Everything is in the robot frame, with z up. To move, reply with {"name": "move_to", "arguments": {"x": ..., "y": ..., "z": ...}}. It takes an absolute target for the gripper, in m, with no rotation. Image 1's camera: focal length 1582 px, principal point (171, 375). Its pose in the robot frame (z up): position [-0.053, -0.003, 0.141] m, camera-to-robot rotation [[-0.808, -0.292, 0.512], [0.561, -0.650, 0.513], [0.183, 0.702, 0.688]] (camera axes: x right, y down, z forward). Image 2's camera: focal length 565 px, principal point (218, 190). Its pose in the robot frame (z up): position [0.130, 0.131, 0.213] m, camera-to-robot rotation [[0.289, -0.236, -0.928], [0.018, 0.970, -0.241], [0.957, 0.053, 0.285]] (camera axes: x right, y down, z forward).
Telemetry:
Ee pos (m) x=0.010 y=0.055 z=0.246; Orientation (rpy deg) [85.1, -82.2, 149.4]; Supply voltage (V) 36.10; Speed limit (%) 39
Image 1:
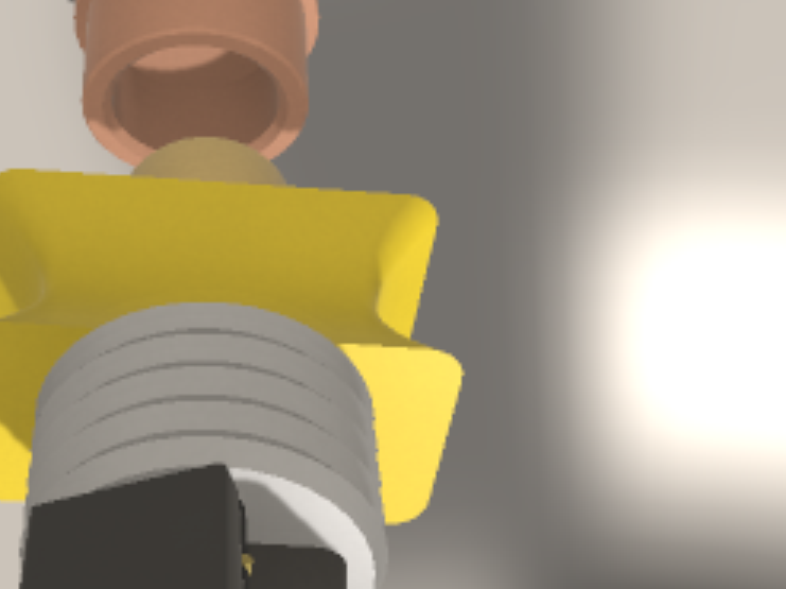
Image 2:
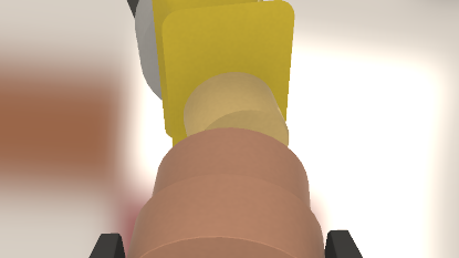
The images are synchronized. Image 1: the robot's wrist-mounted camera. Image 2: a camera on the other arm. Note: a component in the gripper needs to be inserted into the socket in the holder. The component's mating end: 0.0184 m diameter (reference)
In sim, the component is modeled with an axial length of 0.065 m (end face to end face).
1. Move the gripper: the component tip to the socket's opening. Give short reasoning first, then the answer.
Now at x=0.010 y=0.055 z=0.246
Move by x=0.007 y=0.009 z=-0.004
x: 0.010 + 0.007 = 0.017
y: 0.055 + 0.009 = 0.064
z: 0.246 - 0.004 = 0.242
Answer: {"name": "move_to", "arguments": {"x": 0.017, "y": 0.064, "z": 0.242}}
